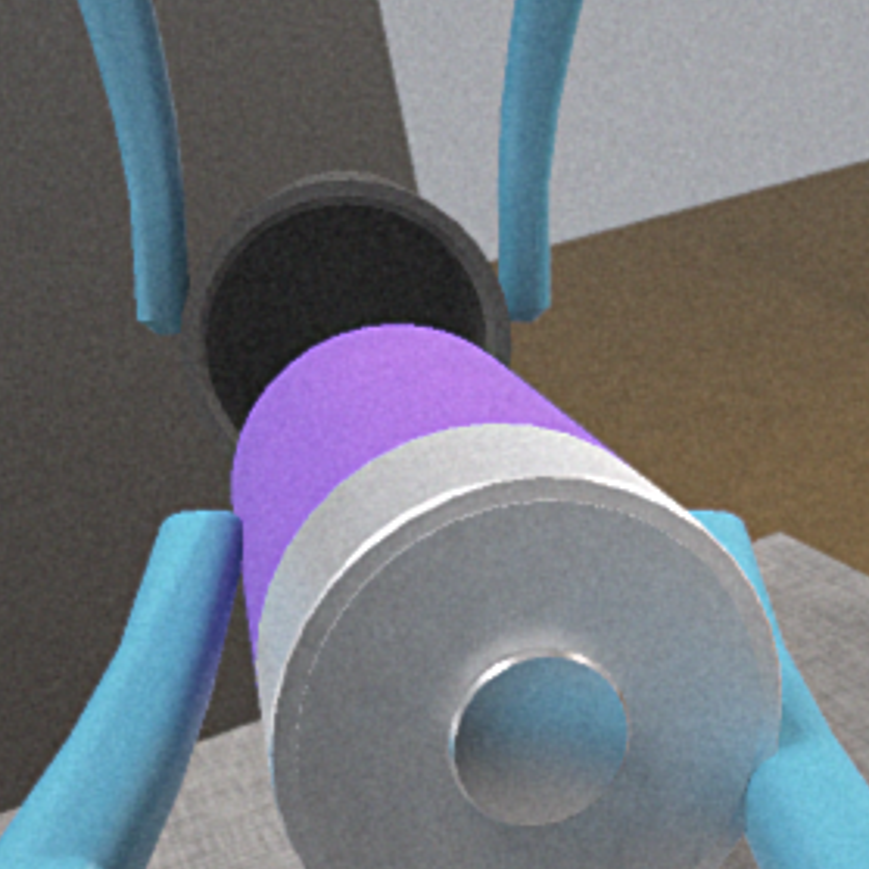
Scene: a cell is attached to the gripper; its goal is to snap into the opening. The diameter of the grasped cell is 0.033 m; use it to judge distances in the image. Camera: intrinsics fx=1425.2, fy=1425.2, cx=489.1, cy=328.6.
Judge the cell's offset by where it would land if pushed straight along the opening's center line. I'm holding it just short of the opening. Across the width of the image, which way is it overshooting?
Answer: To the right.

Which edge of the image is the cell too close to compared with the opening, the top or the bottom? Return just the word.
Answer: bottom

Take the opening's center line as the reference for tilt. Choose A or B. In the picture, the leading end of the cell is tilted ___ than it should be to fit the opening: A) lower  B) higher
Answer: B

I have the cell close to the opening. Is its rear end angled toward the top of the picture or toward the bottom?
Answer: Bottom

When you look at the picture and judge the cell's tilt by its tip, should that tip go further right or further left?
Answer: The tip should go further right.

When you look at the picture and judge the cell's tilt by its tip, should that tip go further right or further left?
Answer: The tip should go further right.

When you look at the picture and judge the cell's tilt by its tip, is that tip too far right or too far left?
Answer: The tip is too far left.
